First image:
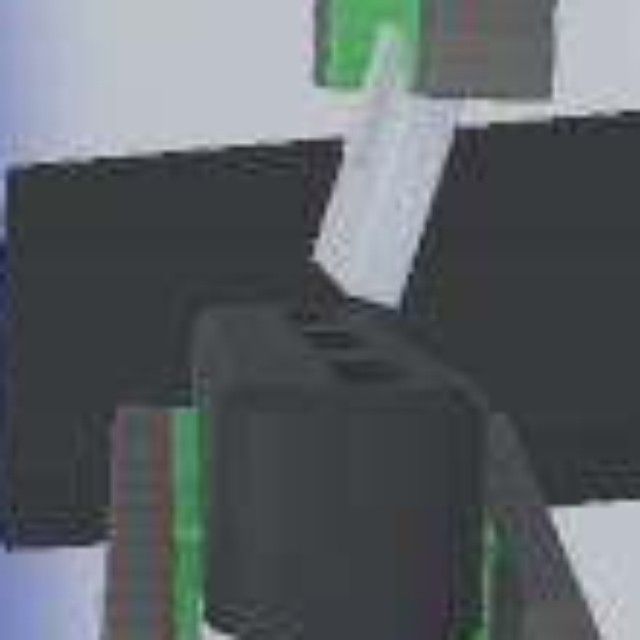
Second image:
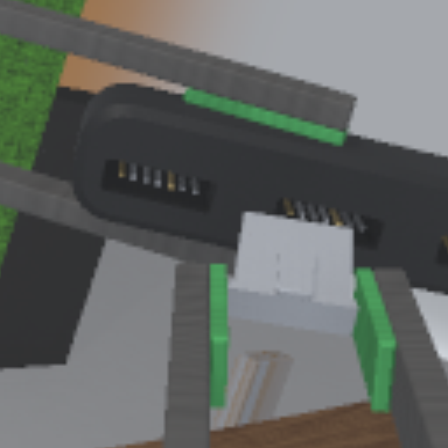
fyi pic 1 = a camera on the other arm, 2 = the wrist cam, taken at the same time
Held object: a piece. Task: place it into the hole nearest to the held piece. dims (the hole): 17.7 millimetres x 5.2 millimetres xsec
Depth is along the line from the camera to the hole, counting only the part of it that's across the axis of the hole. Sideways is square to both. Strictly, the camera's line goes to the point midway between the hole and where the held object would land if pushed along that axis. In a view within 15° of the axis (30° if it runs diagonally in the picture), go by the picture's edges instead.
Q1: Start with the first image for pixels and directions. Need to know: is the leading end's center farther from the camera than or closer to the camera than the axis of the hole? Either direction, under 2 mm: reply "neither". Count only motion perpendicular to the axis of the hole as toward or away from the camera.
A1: Closer
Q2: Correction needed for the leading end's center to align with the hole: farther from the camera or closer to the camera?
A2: Farther
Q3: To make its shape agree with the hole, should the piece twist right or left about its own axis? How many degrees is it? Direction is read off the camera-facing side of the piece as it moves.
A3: Left, 6°
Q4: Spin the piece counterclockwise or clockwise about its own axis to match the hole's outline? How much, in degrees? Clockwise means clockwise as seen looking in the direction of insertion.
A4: Clockwise, 6°
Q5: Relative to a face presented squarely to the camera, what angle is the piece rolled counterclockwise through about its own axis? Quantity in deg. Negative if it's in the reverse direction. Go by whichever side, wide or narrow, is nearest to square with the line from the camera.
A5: 13
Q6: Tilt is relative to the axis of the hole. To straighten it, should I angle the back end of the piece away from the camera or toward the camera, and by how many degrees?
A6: Away from the camera, 4 degrees
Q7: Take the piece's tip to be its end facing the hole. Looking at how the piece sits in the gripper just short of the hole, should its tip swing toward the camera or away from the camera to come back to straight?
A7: Its tip should swing 4° toward the camera.
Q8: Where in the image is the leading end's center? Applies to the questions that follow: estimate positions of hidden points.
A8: (352, 283)
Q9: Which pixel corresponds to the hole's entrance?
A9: (336, 339)
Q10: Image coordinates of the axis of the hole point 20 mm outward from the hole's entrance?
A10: (343, 105)
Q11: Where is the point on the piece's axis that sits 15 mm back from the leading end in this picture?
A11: (407, 110)
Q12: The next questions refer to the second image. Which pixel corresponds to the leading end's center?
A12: (296, 231)
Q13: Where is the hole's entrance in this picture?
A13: (328, 224)
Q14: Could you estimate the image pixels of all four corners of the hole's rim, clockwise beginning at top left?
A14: (278, 197), (385, 221), (376, 251), (270, 227)
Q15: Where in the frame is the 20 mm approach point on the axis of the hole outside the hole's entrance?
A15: (347, 267)
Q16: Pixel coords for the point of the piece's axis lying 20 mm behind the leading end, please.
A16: (290, 306)
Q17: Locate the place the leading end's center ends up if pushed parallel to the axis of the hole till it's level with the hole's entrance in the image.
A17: (292, 220)
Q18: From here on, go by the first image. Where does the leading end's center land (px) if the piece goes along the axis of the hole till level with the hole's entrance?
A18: (350, 345)
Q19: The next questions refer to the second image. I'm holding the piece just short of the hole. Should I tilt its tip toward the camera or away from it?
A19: Away from the camera.
